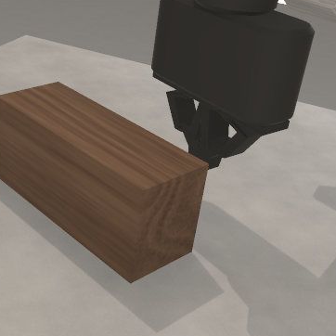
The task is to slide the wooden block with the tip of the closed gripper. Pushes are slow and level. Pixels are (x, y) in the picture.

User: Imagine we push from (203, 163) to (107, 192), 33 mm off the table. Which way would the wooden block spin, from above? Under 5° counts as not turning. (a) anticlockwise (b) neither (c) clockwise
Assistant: c

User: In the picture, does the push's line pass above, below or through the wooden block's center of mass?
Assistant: Below it

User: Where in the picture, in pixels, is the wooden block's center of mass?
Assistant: (90, 170)

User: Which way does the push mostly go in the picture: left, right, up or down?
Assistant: left
